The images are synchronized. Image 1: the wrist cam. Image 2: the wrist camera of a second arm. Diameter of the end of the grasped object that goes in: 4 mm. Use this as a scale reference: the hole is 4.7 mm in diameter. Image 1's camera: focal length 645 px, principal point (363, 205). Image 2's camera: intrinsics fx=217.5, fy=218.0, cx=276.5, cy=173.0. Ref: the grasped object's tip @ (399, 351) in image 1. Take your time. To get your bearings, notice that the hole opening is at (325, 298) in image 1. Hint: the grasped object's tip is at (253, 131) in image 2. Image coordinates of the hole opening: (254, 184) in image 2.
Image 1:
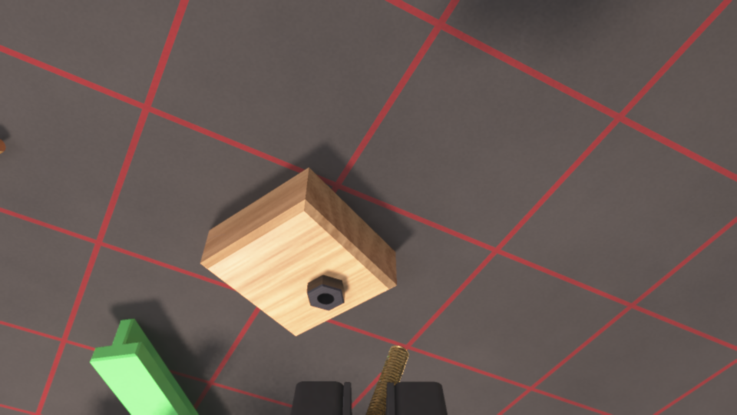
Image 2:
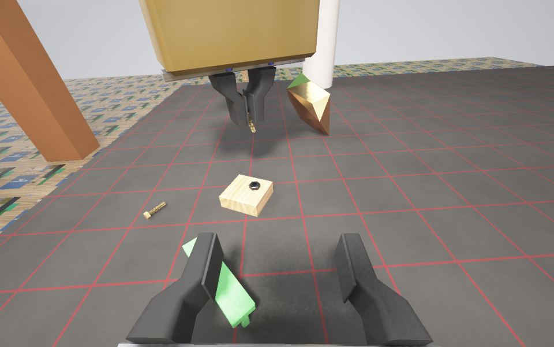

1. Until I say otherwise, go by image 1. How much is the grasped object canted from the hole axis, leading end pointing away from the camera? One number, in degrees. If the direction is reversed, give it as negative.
-3

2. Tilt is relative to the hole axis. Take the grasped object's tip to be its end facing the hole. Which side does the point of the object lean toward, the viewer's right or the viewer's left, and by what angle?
The viewer's right, 19°

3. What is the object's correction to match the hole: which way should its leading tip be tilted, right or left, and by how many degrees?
Left, 19 degrees

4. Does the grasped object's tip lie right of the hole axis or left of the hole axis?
right

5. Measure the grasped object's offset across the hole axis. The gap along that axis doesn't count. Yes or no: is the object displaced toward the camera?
Yes
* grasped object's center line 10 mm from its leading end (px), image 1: (384, 394)
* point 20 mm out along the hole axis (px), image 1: (321, 360)
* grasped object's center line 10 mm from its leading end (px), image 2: (250, 123)
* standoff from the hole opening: 39 mm
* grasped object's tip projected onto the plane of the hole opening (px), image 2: (257, 164)
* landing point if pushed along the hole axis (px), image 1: (394, 218)

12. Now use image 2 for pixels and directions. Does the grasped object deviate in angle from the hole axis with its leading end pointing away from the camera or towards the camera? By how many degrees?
10° away

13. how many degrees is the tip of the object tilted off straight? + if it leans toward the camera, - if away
-10°
